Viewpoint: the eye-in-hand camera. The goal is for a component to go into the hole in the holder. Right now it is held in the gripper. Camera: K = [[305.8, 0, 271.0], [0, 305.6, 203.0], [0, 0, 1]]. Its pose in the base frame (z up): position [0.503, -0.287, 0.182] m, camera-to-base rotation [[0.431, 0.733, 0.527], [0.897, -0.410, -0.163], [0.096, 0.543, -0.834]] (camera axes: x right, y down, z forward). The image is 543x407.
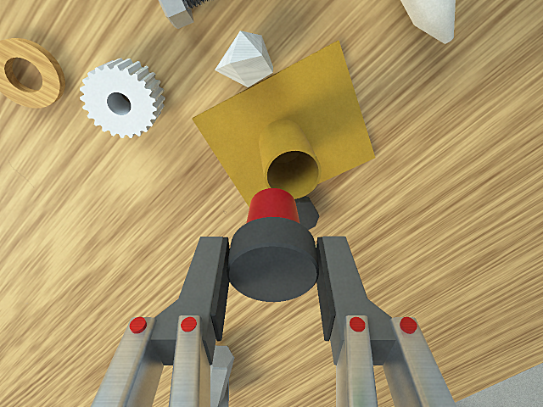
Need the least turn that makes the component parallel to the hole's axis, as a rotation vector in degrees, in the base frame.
[-8, -2, 0]
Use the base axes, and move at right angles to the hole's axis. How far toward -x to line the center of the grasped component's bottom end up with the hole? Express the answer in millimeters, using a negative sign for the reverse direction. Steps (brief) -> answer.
Move to the right ≈ 13.5 mm, along [0.21, 0.98, 0.00]
Move away from the viewer ≈ -8.5 mm, along [0.98, -0.21, 0.00]
x: 13.5 × 0.21 + -8.5 × 0.98 = -5.5 mm
So: +5.5
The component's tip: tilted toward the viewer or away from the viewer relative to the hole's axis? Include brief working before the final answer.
If it were straight, the component would be seen about 34° from end-on
It's seen about 39° from end-on
Its back end leans 39 - 34 = 5° away from the viewer, so its tip points toward the viewer
So: Toward
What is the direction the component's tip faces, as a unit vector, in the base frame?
[-0.04, 0.13, -0.99]
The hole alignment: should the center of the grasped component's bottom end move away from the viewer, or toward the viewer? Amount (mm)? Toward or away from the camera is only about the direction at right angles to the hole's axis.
Toward, 8.5 mm
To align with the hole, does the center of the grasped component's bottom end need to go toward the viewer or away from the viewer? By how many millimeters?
Toward, 8.5 mm
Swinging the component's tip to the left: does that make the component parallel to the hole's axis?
Yes
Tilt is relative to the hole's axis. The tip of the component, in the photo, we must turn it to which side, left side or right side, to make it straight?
left
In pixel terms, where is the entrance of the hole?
(292, 175)
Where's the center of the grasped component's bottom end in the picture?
(273, 206)
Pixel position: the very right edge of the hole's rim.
(318, 168)
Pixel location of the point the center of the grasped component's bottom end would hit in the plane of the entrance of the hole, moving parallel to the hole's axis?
(270, 195)
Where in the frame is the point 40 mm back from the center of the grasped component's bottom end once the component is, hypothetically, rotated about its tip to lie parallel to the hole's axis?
(283, 263)
